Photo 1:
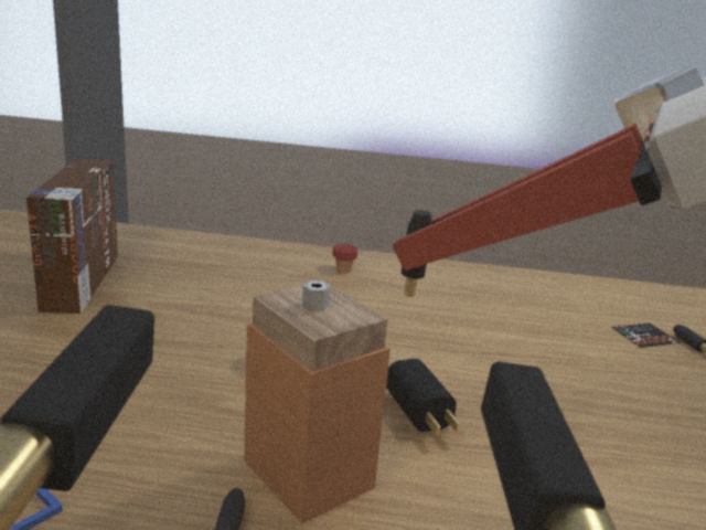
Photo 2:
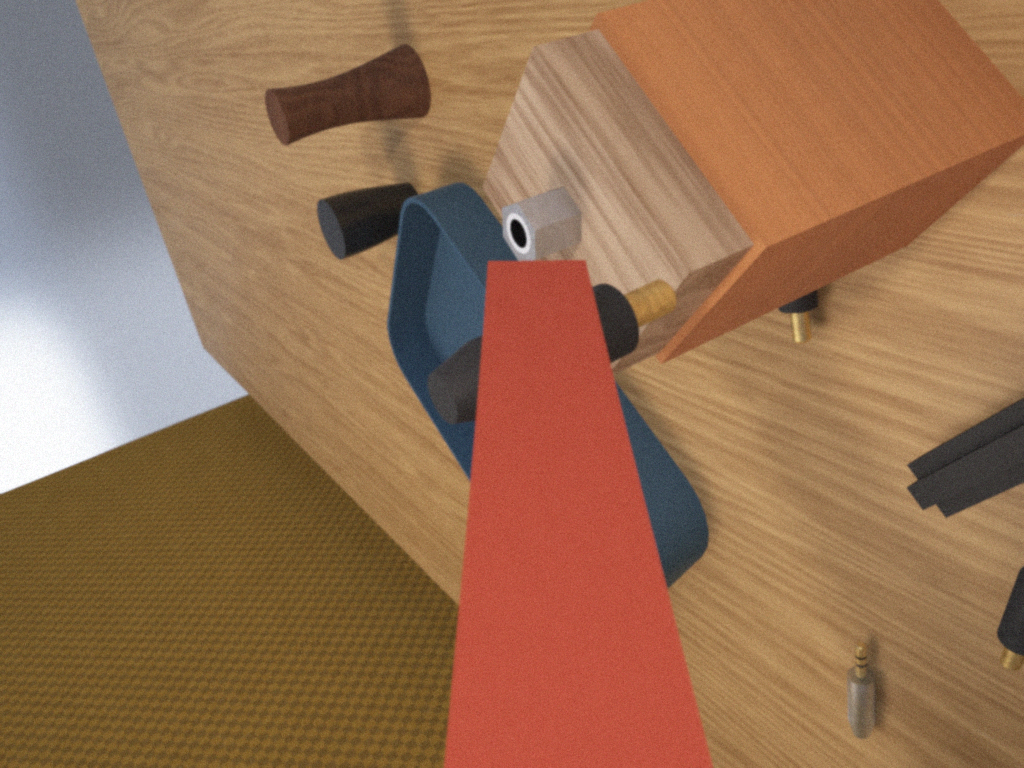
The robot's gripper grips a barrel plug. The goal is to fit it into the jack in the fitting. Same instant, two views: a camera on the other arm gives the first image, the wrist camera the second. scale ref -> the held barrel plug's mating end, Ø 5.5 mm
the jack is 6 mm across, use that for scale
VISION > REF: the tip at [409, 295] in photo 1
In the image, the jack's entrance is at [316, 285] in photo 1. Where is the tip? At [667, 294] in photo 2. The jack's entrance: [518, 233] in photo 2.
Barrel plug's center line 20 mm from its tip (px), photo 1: [415, 256]
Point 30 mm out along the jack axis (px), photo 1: [320, 226]
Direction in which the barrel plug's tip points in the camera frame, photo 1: [-0.11, 0.92, 0.37]
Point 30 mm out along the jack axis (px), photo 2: [380, 284]
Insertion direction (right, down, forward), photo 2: [0.83, -0.37, 0.41]
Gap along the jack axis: 0.14 cm
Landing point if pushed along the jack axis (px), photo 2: [674, 291]
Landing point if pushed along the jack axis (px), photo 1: [408, 298]
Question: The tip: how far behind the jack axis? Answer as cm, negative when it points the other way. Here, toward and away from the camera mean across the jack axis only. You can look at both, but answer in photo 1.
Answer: -0.52
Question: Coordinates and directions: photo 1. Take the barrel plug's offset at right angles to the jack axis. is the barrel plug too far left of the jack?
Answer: no
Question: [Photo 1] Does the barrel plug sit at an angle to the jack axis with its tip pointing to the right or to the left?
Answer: Left
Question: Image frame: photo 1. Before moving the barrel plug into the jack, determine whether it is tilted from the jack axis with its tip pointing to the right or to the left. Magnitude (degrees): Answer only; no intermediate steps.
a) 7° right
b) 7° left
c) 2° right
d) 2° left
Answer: d
